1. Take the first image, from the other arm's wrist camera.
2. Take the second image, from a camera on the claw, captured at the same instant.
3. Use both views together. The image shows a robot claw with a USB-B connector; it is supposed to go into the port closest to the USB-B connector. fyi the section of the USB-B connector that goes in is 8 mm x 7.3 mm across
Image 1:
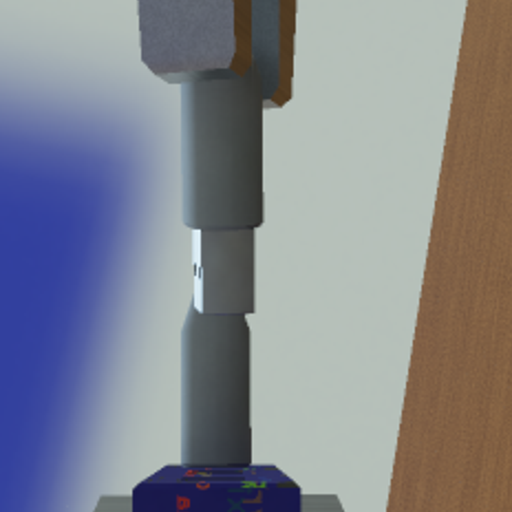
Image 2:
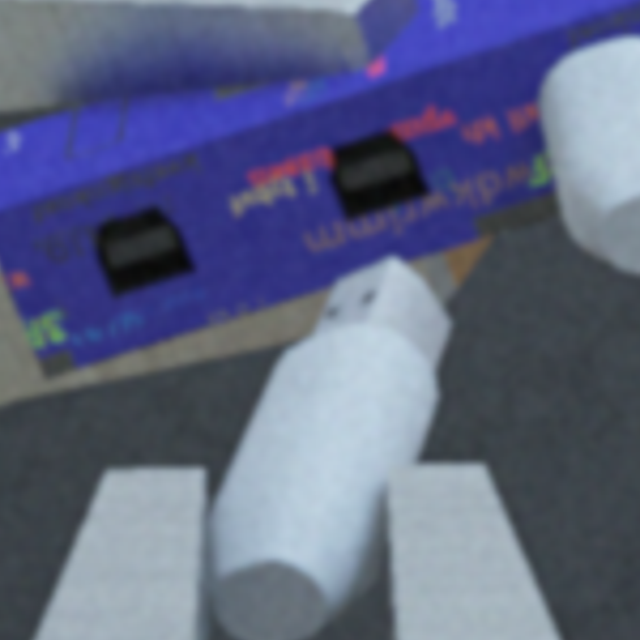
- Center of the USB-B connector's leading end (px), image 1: (223,310)
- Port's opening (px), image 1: (214,472)
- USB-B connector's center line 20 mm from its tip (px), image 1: (221,168)
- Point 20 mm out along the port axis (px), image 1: (214,324)
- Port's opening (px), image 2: (375,173)
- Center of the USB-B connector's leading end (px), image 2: (388,303)
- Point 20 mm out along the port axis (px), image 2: (382,278)
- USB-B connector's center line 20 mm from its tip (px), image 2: (332,446)
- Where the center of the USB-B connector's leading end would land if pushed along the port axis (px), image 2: (379,185)
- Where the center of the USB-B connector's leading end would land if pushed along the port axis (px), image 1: (224,472)
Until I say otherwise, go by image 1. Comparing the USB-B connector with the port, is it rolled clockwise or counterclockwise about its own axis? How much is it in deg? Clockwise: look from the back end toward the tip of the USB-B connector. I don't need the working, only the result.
12.3° counterclockwise
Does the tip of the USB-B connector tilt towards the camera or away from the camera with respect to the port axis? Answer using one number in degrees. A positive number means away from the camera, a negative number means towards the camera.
15.1
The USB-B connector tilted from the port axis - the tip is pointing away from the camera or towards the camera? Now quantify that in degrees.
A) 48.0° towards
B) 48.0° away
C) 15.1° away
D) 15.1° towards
C
